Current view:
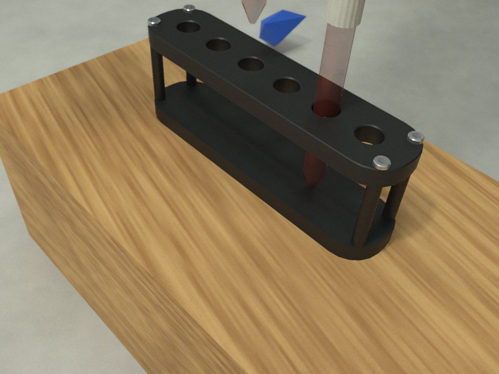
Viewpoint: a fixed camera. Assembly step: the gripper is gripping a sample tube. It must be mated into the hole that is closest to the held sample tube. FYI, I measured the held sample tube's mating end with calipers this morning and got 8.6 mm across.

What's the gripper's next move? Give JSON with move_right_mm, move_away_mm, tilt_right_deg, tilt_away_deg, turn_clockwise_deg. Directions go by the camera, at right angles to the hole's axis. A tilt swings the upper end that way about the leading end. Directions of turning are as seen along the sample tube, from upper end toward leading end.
{"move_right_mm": 0.3, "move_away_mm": -0.2, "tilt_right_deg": 0, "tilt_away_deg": 0, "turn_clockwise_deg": 0}
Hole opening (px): (251, 63)
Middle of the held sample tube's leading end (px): (252, 22)
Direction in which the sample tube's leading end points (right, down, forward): [-0.05, 0.71, 0.70]
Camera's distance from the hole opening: 20.2 cm
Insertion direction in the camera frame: [-0.05, 0.71, 0.70]
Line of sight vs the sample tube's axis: 62.8°
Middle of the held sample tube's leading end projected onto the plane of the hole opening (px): (250, 63)
